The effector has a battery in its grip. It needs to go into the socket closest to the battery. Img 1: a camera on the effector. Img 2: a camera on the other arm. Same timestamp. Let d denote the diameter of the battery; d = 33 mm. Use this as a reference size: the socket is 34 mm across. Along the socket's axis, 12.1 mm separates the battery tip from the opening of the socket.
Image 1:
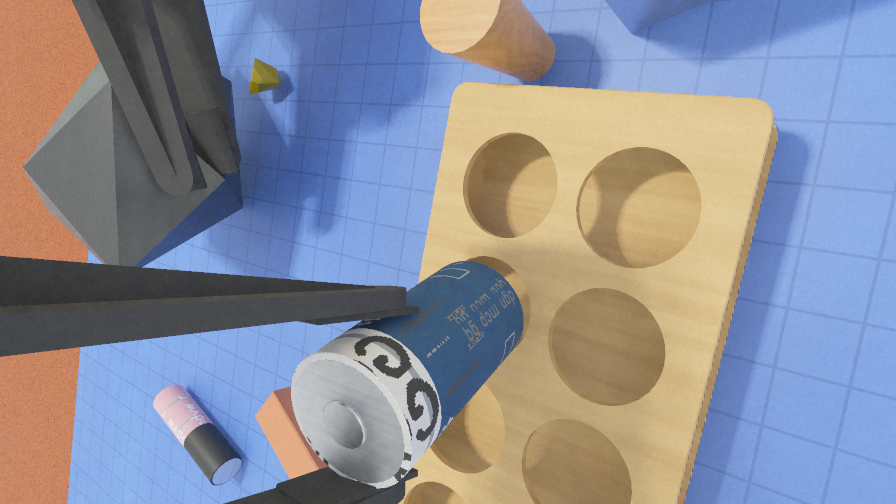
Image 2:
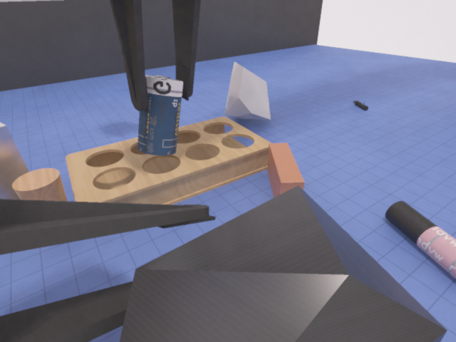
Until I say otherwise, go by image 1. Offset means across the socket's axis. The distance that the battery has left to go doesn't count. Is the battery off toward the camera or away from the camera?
toward the camera

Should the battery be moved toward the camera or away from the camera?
away from the camera

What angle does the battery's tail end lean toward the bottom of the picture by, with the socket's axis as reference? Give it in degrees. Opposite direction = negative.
17.5
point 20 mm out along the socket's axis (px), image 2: [157, 143]
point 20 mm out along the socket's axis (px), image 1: [450, 313]
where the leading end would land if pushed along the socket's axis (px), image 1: [493, 307]
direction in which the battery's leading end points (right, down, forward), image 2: [-0.16, 0.94, 0.31]
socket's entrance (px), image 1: [483, 307]
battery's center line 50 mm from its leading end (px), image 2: [161, 91]
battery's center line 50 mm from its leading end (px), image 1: [377, 396]
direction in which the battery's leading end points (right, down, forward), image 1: [0.50, -0.30, 0.82]
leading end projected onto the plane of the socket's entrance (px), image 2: [159, 162]
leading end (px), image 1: [474, 311]
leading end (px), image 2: [157, 150]

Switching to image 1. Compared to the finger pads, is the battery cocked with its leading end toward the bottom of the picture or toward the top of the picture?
up
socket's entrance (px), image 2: [161, 163]
